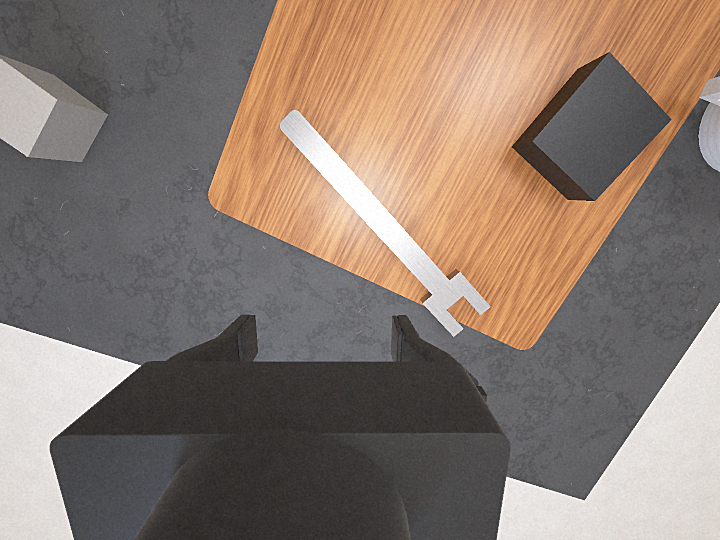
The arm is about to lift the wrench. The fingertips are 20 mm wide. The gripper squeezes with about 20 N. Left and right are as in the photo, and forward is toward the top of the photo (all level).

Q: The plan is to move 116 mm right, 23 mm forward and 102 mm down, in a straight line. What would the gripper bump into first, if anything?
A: Nothing
